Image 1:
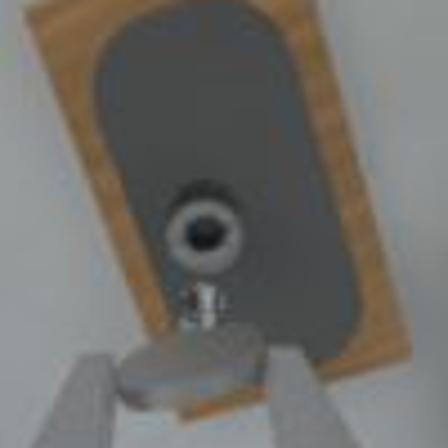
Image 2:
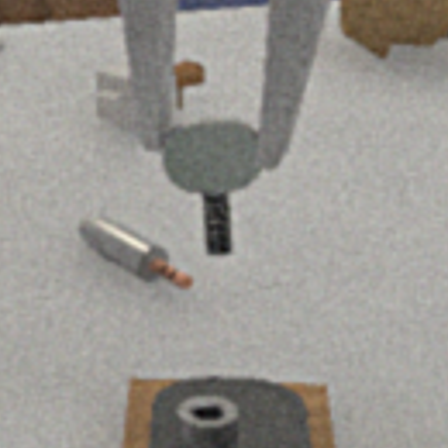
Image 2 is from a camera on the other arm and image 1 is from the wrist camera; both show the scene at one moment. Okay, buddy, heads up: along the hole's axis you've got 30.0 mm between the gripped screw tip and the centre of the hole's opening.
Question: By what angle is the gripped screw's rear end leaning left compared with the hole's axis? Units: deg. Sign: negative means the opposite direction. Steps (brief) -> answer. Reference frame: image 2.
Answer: Tip at (219,252)
20 mm back along its center line: (212,141)
If it were straight, that would be at (223,142)
The difference has a component of 11.0 px left
At about 5.94 px/mm, that's 11.0 / 5.94 = 1.9 mm
Its rear end leans asin(1.9 / 20) = 5° that way, so its tip points right
So: +5
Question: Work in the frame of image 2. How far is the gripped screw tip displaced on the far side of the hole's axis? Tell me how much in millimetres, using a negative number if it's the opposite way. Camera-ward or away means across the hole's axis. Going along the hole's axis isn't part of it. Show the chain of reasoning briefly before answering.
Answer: Image 2: tip at (219,252), hole at (208,411)
Image 1: tip at (204,301), hole at (205,236)
Let g be the gap along the axis, d the offset away from image 2's camera, and s the offset to the right in image 2
s ≈ 0.8 mm
In image 2 it looks 27.7 mm out along the axis: 0.87 g + 0.49 d = 27.7
In image 1 it looks 8.0 mm out along the axis: 0.37 g - 0.89 d - 0.26 s = 8.0
Solving: g = 30.0 mm, d = 3.3 mm
So: +3.3
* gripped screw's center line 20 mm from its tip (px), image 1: (187,377)
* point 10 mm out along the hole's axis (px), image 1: (205,263)
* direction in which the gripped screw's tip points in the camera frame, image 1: [0.05, -0.46, 0.89]
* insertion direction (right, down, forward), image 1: [-0.05, -0.46, 0.89]
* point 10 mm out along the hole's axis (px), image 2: (209,362)
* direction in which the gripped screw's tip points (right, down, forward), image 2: [0.06, 0.90, 0.43]
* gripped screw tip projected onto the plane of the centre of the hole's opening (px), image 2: (213,402)
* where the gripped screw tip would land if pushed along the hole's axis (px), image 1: (204,214)
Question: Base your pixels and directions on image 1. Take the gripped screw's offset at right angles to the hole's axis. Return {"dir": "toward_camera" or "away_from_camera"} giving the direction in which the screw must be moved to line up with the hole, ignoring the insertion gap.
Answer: {"dir": "away_from_camera"}
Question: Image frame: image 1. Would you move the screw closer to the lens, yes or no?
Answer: No
